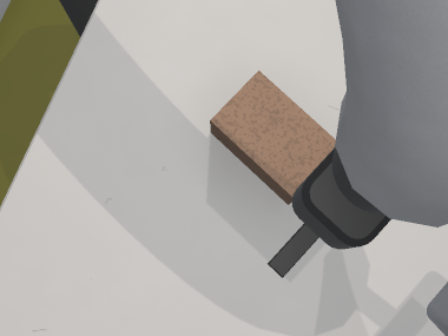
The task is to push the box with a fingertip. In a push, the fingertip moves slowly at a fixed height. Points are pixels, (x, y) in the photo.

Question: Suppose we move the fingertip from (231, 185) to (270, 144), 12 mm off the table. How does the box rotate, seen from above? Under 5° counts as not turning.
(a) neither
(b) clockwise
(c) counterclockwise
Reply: a
